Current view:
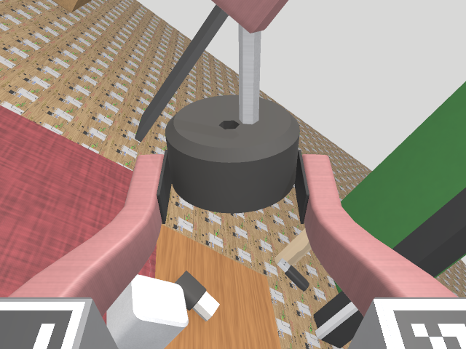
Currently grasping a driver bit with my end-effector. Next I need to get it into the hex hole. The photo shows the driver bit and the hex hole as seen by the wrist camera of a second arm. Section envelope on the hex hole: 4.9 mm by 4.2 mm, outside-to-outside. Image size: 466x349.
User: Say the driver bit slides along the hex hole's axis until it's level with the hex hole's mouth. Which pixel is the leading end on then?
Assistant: (248,138)

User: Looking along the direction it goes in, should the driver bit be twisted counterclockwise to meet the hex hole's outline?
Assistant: Yes.

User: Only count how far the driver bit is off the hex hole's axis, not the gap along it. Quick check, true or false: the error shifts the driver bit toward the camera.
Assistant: True

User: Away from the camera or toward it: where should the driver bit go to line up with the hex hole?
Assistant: Away from it

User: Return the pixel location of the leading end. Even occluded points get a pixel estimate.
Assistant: (248,120)

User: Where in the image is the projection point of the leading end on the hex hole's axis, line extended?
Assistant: (228,108)

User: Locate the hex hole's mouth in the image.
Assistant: (229,124)

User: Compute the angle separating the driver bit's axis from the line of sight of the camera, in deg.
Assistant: 63 degrees

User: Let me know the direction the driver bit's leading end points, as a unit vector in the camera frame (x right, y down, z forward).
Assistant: [0.01, 0.82, 0.57]
